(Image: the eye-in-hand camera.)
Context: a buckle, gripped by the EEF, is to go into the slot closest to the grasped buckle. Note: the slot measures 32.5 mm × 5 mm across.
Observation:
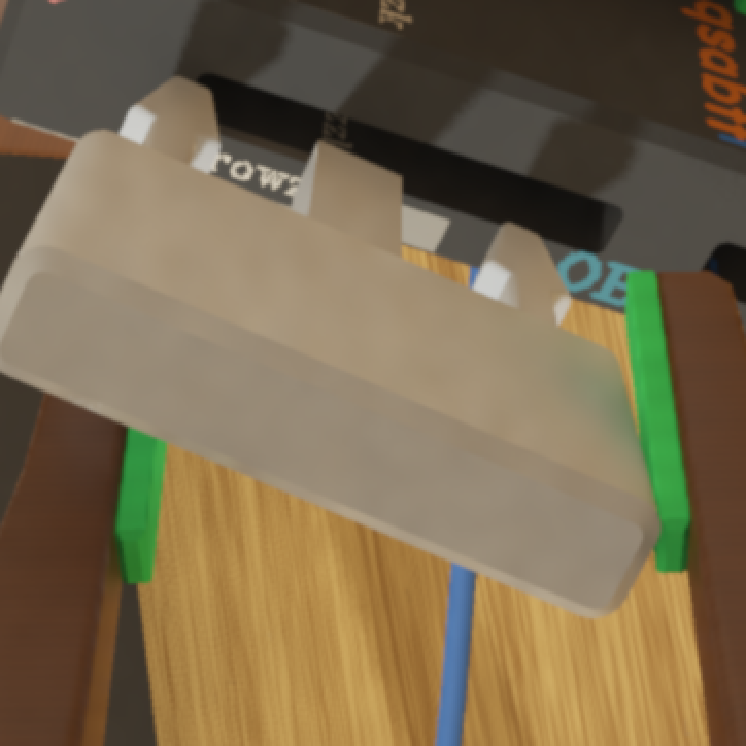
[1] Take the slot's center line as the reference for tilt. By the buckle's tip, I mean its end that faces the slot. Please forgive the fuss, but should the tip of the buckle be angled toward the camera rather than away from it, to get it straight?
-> Yes
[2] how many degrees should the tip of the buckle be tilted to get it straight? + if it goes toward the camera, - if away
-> +22°
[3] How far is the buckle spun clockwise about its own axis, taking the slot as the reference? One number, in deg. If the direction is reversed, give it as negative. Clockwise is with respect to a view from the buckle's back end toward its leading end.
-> +4
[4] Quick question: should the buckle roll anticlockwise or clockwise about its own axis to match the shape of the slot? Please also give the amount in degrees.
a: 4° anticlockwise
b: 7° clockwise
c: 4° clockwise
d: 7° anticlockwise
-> a
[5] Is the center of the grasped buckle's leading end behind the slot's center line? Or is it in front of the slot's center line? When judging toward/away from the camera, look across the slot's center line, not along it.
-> In front
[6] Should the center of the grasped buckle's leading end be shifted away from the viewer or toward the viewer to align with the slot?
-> Away
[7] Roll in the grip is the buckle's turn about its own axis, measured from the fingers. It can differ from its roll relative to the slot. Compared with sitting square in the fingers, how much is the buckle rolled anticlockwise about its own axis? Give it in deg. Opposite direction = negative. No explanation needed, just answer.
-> -26
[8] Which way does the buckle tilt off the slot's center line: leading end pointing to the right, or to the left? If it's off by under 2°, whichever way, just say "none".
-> none
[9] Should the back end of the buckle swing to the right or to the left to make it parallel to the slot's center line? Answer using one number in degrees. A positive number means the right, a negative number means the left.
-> -1
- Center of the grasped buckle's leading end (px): (348, 183)
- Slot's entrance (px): (406, 166)
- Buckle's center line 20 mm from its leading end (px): (340, 275)
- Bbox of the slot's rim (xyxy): [179, 69, 628, 257]
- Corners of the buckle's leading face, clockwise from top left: (172, 73), (544, 238), (518, 290), (148, 127)
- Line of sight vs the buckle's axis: 17°
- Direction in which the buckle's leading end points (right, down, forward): [-0.01, -0.27, 0.96]
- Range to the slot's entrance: 16.0 cm
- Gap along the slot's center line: 3.5 mm
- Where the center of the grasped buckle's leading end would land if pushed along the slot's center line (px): (351, 152)
